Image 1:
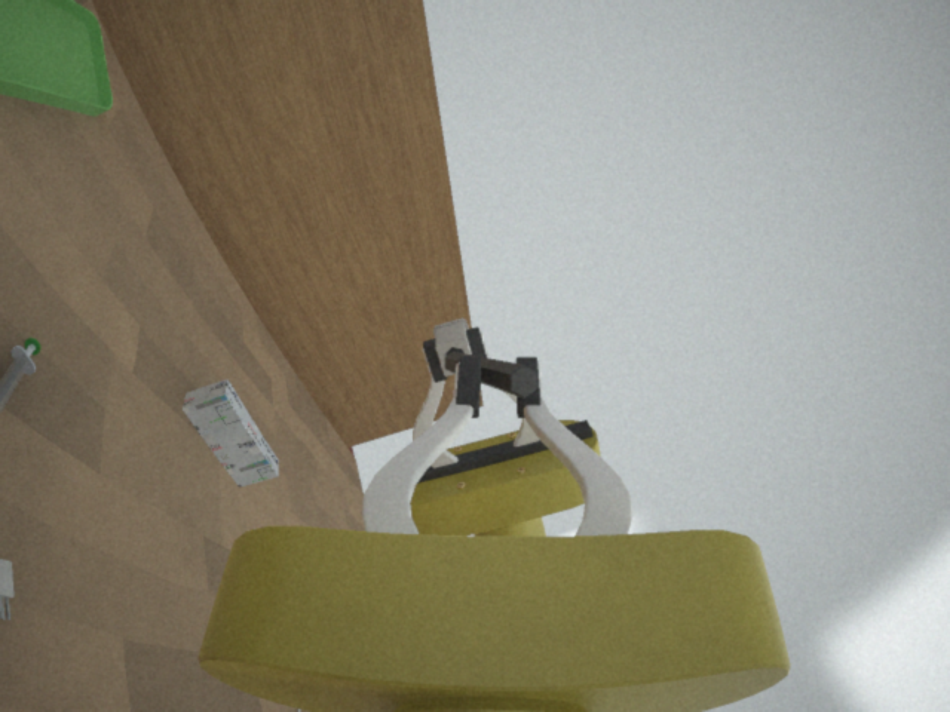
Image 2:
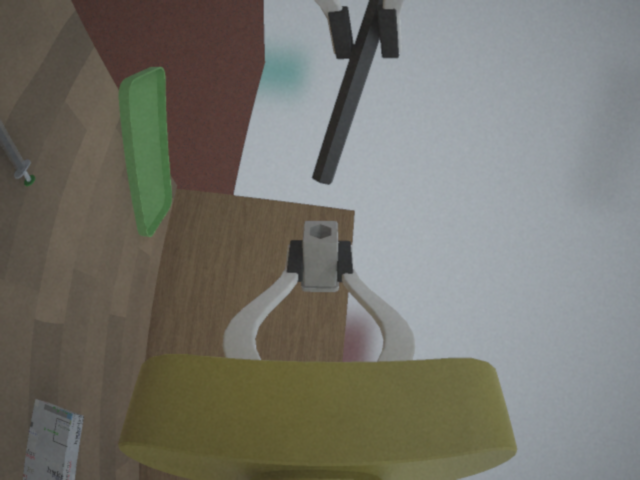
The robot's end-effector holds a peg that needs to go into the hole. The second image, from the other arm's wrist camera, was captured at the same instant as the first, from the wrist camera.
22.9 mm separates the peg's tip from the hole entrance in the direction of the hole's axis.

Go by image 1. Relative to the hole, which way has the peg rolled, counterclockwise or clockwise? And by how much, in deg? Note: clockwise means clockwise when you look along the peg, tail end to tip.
Clockwise, 15 degrees
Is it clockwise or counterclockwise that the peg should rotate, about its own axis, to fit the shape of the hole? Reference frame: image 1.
Counterclockwise
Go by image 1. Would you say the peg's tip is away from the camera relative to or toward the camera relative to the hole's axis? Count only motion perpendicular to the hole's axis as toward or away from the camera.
Toward
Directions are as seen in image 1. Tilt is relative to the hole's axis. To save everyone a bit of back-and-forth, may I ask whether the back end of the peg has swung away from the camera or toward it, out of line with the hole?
Toward
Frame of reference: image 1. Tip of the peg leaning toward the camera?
No
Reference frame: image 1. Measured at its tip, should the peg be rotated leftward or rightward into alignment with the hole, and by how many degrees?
Rightward, 13°
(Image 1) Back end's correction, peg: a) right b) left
b
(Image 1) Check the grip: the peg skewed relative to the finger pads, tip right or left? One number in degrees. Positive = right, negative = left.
-19
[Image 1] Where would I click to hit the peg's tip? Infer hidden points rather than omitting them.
[453, 362]
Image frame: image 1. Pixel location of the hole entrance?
[455, 357]
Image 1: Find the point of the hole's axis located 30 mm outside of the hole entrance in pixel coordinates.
[457, 380]
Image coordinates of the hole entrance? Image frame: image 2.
[320, 231]
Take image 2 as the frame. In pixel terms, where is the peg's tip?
[321, 181]
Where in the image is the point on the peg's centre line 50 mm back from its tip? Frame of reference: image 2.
[357, 70]
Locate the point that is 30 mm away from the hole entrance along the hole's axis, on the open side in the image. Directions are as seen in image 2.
[321, 172]
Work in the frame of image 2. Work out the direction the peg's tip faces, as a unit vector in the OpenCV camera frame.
[-0.29, 0.86, 0.42]
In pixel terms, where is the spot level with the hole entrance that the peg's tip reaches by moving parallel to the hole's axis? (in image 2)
[321, 223]
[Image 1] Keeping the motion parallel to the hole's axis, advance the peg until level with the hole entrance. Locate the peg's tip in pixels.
[452, 346]
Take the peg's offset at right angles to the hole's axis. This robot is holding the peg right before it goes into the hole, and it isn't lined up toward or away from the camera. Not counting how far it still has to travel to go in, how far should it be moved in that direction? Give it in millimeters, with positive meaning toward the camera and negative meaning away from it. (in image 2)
+6 mm
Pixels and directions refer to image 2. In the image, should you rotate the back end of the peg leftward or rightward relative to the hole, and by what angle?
Leftward, 16°
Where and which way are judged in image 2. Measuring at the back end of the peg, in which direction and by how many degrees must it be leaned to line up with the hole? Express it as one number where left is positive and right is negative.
+16°
